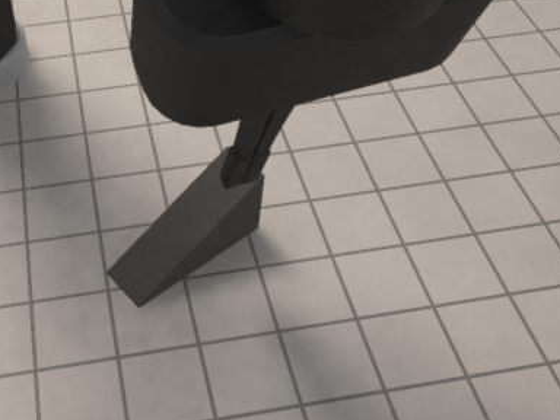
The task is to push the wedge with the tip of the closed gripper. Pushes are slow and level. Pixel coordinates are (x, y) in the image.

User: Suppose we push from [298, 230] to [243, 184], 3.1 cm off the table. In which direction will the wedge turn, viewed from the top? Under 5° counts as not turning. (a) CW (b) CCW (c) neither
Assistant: b
